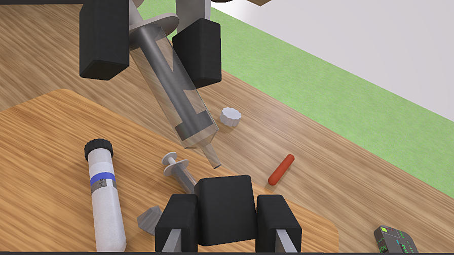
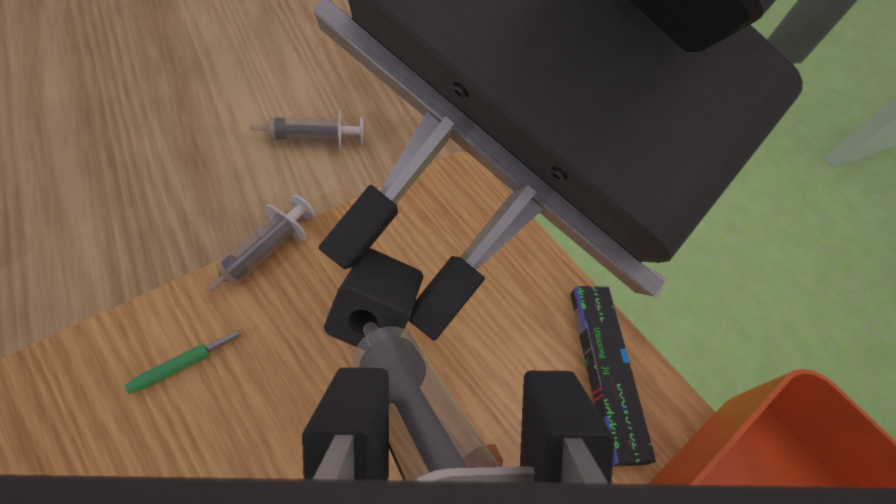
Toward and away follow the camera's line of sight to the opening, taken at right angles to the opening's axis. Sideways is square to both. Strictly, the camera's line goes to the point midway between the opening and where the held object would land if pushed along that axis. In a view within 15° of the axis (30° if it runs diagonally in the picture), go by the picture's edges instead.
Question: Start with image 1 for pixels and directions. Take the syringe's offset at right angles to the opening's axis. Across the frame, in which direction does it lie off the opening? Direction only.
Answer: left

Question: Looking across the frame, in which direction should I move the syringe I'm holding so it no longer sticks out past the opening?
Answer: To the right.

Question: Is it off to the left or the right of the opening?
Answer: left

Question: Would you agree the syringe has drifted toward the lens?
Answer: Yes

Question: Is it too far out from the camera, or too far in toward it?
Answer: Too far in toward the camera, 3.6 mm.

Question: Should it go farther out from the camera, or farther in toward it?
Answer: Farther out from the camera, 3.6 mm.

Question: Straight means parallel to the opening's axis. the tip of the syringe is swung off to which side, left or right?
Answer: right

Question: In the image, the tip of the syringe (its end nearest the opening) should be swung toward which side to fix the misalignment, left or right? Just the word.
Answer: left

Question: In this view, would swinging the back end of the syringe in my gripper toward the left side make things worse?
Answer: Yes

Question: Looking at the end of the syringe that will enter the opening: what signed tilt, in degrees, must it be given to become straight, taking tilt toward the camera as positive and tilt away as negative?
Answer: 23°

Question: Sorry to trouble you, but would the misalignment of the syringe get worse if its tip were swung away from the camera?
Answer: Yes

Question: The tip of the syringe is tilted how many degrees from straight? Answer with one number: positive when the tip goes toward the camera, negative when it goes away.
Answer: -23°
